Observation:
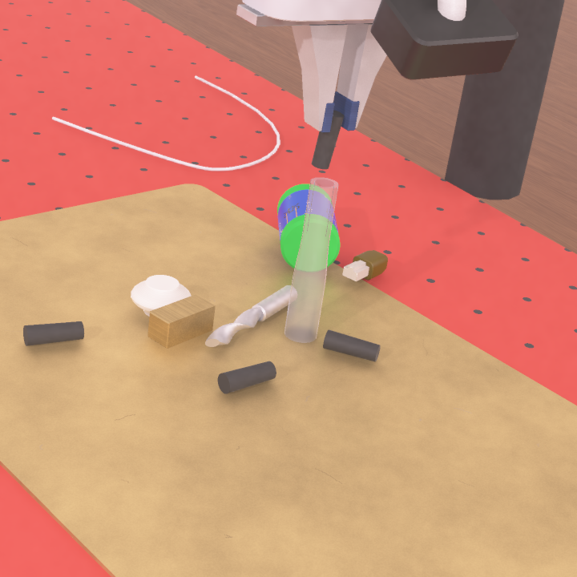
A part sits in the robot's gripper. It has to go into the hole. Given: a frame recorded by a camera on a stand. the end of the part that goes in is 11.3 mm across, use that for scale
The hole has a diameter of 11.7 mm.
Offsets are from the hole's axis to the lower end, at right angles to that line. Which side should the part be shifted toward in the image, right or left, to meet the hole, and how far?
Right, 4.1 mm
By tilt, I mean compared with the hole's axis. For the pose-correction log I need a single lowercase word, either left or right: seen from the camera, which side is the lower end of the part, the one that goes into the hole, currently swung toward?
left
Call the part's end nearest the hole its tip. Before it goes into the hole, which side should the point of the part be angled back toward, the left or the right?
It should be angled back toward the right.
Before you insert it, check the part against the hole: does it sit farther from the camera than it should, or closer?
Farther
